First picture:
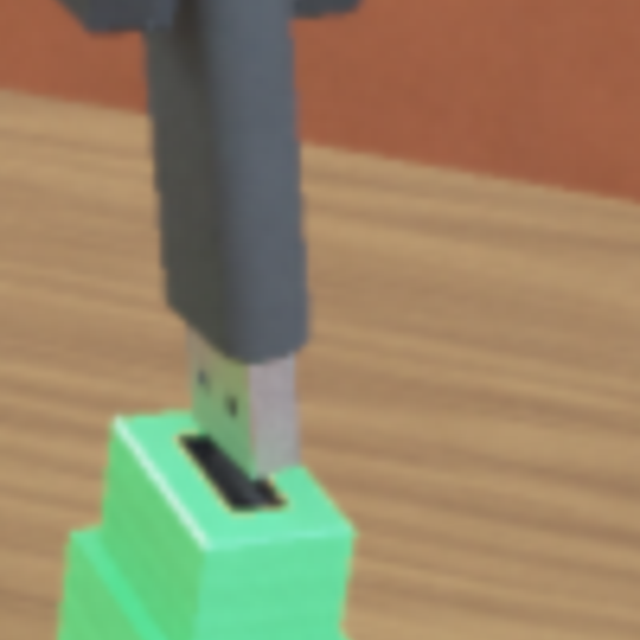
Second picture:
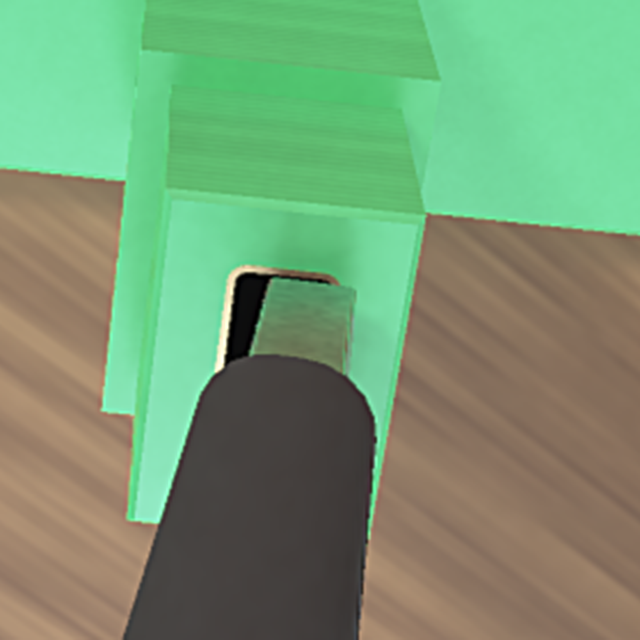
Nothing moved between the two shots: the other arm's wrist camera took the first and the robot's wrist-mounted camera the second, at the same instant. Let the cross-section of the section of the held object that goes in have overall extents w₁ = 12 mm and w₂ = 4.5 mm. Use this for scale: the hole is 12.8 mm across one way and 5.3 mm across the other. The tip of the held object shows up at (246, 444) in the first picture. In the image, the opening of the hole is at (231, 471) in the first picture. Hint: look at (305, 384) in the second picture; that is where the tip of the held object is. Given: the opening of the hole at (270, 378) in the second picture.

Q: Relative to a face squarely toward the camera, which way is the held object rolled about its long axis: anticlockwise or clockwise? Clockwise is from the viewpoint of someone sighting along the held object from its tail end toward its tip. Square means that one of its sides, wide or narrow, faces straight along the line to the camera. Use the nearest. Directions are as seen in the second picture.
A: anticlockwise
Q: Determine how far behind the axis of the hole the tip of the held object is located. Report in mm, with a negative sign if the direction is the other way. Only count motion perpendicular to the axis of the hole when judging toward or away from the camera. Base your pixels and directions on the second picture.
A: -1
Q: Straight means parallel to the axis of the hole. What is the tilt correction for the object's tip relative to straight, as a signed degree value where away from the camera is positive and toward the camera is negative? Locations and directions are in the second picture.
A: -6.1°
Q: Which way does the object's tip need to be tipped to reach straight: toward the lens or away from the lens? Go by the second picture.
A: Toward the lens, by 6.1°.
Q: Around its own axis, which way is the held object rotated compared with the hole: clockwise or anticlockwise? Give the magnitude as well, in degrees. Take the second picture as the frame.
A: 3.7° anticlockwise
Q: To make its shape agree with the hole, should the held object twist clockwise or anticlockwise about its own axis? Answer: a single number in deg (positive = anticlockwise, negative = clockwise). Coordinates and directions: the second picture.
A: -3.7
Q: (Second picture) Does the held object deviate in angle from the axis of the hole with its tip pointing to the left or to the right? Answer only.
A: right
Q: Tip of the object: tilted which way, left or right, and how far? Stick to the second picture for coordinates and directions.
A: 8.1° to the right
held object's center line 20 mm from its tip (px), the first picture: (230, 238)
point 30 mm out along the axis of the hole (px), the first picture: (272, 161)
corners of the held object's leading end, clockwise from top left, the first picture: (191, 421), (237, 407), (302, 467), (254, 481)
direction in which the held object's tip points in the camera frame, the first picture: [0.14, 0.89, 0.43]
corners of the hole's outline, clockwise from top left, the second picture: (235, 269), (335, 280), (304, 481), (208, 471)
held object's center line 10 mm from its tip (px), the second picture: (284, 490)
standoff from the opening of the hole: 2 mm
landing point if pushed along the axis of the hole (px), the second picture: (303, 363)
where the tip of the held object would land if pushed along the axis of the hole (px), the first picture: (243, 462)
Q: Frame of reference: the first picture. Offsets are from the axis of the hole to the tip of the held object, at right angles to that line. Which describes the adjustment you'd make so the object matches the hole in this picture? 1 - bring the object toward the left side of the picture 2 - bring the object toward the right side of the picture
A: 1
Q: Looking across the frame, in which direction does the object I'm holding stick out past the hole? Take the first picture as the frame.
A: To the right.
